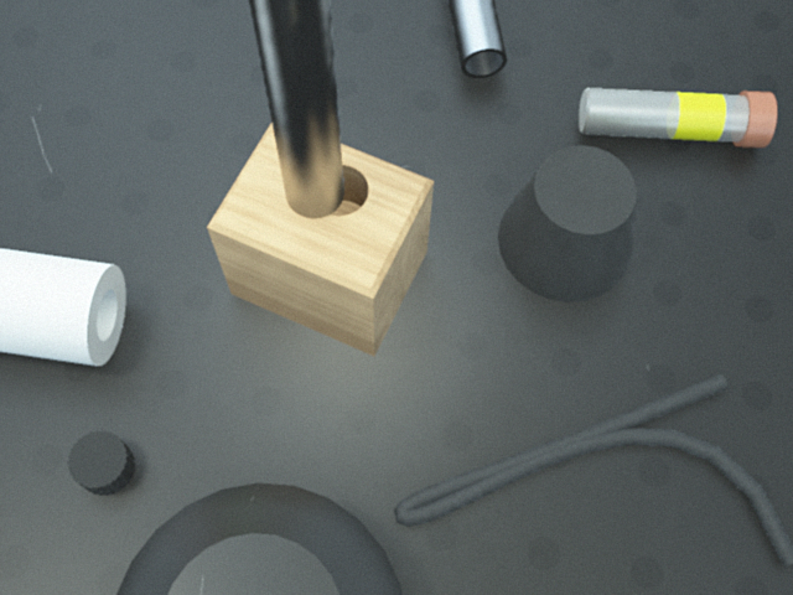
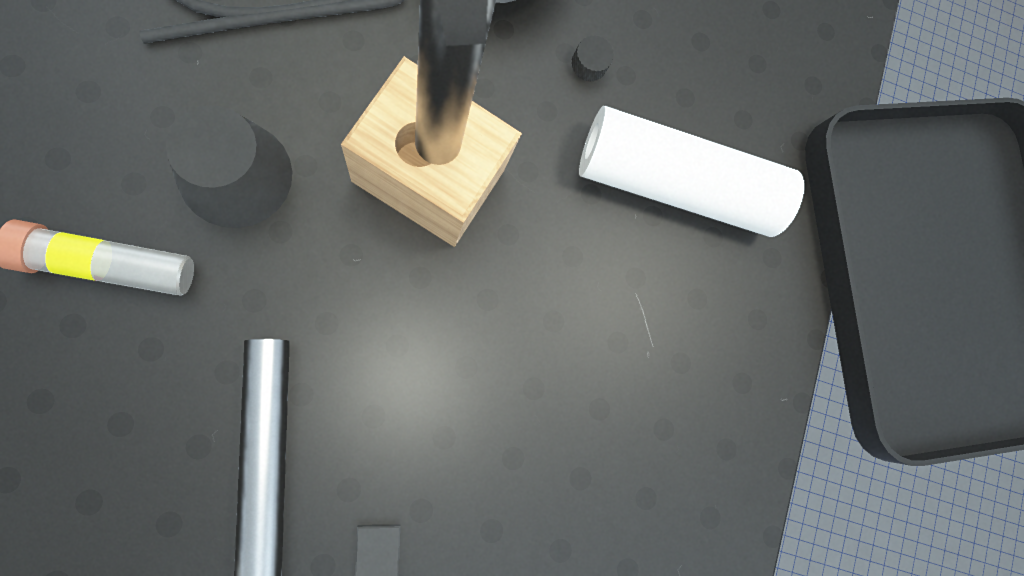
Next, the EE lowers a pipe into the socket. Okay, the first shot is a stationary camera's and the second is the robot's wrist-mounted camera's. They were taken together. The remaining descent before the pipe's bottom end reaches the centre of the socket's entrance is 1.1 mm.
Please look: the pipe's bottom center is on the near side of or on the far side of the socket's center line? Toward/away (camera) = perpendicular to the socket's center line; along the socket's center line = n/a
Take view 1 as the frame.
Near side
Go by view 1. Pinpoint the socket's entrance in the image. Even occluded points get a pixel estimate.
(339, 190)
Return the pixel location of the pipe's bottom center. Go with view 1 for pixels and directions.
(314, 192)
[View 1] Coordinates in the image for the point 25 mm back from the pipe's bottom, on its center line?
(309, 148)
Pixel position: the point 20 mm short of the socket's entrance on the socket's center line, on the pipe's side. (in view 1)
(336, 154)
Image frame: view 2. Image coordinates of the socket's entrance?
(418, 144)
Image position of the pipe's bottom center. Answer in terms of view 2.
(438, 142)
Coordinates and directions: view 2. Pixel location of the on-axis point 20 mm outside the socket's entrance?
(419, 125)
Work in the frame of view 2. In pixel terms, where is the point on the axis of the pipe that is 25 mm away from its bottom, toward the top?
(441, 117)
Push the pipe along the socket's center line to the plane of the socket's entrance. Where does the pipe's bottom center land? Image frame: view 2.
(438, 143)
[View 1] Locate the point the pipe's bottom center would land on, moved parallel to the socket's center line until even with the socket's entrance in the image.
(315, 194)
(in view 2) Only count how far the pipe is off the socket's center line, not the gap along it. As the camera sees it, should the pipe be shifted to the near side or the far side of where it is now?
the near side
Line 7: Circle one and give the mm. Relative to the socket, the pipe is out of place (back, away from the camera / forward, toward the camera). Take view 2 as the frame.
Back, away from the camera, 1.3 mm
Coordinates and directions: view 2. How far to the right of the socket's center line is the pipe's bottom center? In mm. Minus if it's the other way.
7.5
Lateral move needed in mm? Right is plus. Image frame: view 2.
-7.5 mm
